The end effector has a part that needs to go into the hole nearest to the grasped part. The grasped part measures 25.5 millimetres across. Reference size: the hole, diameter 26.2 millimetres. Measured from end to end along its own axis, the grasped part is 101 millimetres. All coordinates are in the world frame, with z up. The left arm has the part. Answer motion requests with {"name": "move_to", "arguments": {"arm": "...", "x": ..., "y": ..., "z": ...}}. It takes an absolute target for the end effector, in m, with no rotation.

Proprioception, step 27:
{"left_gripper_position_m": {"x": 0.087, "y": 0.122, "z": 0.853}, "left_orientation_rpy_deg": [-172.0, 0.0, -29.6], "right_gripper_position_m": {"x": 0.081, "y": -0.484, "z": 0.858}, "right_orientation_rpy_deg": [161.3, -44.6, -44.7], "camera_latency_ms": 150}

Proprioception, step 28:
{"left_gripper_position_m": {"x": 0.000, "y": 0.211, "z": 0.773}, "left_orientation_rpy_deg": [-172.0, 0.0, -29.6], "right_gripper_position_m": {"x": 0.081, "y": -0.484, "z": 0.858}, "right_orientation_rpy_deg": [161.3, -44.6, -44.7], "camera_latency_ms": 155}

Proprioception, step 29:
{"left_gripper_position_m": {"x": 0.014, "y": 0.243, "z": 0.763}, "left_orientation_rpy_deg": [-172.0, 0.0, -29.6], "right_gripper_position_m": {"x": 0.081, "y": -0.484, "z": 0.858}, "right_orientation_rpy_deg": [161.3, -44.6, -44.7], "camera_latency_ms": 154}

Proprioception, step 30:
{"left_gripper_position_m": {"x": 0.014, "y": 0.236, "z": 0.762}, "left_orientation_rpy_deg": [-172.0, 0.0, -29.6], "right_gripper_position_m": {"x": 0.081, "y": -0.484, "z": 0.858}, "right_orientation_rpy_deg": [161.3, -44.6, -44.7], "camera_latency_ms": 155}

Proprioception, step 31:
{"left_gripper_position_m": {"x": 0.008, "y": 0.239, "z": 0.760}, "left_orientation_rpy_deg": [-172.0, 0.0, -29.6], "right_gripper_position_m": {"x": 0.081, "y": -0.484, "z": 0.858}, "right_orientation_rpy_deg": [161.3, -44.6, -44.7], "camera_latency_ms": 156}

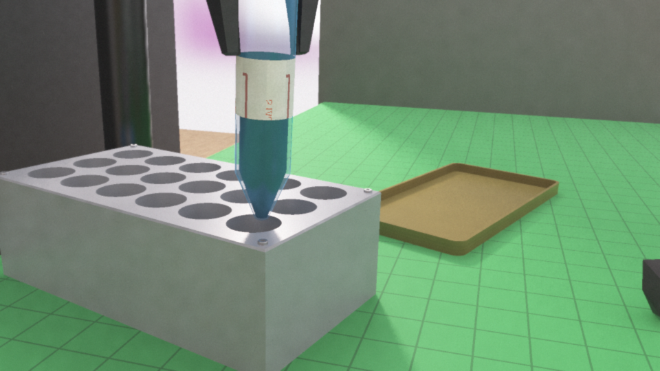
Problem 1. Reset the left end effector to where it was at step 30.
{"name": "move_to", "arguments": {"arm": "left", "x": 0.014, "y": 0.236, "z": 0.762}}
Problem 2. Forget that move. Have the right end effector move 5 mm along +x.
{"name": "move_to", "arguments": {"arm": "right", "x": 0.086, "y": -0.484, "z": 0.858}}
